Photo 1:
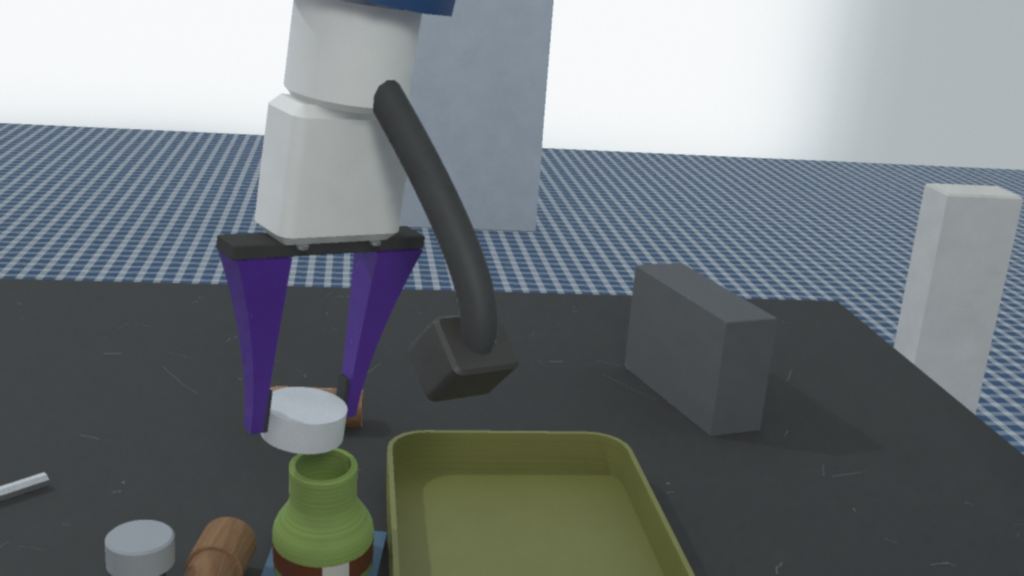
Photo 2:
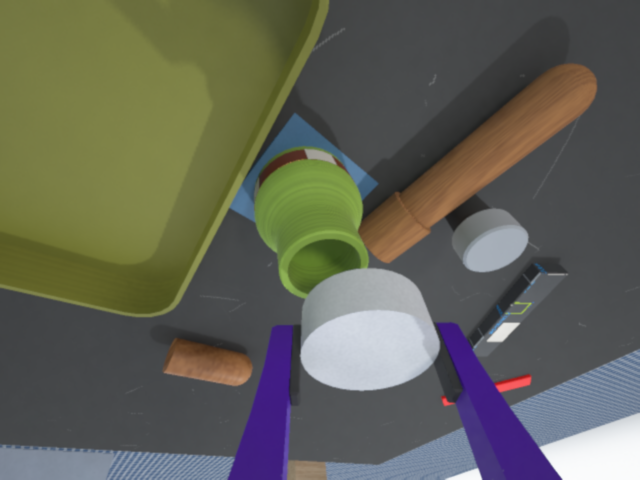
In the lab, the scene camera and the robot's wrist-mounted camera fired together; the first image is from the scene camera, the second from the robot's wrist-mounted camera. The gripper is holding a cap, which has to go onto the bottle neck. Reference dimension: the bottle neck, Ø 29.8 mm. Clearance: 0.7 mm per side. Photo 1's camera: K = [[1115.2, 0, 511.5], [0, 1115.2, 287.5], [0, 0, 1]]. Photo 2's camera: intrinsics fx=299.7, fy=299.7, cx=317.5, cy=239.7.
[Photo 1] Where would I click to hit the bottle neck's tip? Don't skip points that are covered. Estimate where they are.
[323, 464]
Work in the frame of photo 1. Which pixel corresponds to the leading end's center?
[301, 434]
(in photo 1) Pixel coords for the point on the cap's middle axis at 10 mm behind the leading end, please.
[304, 413]
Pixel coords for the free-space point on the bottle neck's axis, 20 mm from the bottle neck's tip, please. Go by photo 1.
[323, 425]
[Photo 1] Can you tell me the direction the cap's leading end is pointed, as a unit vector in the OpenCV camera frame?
[-0.18, 0.93, 0.32]
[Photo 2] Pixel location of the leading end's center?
[361, 312]
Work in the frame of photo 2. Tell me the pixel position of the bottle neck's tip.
[324, 269]
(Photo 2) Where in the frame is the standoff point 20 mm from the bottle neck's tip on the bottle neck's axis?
[338, 317]
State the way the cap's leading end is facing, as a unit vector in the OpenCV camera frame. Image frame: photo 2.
[-0.02, -0.60, 0.80]
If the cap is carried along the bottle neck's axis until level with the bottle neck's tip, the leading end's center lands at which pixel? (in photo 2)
[348, 275]
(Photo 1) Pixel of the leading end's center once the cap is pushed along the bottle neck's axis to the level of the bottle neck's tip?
[302, 465]
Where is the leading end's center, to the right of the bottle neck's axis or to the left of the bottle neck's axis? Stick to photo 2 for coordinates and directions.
right
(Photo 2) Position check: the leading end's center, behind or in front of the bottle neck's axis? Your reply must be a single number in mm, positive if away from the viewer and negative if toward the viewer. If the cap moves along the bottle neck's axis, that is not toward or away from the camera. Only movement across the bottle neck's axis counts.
6.0
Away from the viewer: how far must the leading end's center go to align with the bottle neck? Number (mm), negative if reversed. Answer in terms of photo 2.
-6.0
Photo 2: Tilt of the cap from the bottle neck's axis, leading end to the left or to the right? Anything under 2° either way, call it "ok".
right
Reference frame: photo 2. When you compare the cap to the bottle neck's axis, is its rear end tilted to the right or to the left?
left
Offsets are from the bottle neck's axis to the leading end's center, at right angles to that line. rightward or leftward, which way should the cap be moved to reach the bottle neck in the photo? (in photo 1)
rightward
